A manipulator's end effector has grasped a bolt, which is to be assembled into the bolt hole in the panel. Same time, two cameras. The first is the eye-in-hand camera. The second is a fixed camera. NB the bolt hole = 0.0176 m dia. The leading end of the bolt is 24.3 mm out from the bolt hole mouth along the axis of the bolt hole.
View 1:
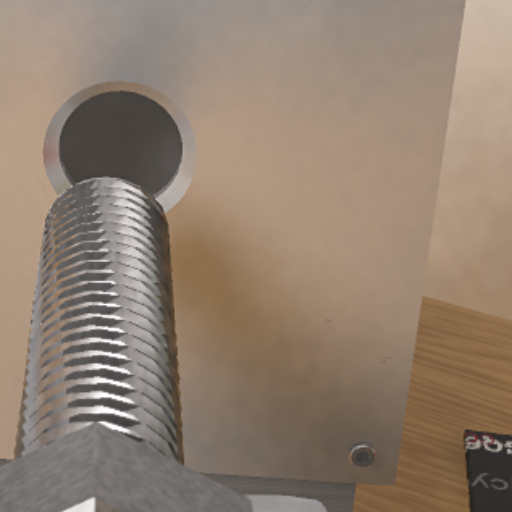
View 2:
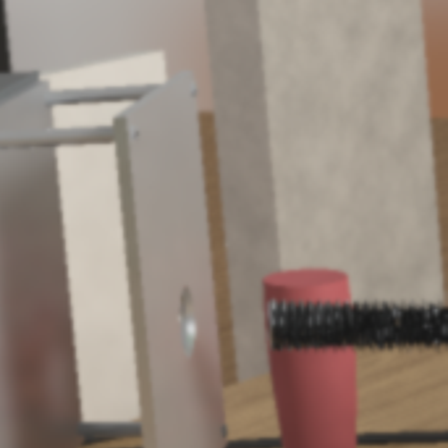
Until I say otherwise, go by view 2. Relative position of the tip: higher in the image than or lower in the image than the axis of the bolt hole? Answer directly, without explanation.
lower
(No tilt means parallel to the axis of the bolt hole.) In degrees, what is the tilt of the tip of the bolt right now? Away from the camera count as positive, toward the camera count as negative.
-3°
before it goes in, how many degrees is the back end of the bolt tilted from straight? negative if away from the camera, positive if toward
-3°
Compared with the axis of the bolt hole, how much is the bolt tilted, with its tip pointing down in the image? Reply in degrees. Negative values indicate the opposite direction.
-1
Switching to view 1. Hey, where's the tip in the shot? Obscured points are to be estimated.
[105, 232]
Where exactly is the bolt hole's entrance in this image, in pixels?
[119, 155]
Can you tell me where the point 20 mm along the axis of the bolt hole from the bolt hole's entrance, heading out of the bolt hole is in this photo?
[111, 209]
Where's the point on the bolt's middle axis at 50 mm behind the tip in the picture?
[99, 456]
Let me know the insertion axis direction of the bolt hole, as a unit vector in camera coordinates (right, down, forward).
[0.08, -0.42, 0.90]
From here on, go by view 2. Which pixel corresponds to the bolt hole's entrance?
[187, 321]
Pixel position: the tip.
[270, 325]
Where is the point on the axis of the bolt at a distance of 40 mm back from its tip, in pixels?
[415, 325]
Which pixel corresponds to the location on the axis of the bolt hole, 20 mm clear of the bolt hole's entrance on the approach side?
[255, 320]
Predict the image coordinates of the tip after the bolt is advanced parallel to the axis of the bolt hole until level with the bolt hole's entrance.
[187, 326]
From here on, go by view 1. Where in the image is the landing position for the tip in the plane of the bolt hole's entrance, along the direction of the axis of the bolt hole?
[116, 164]
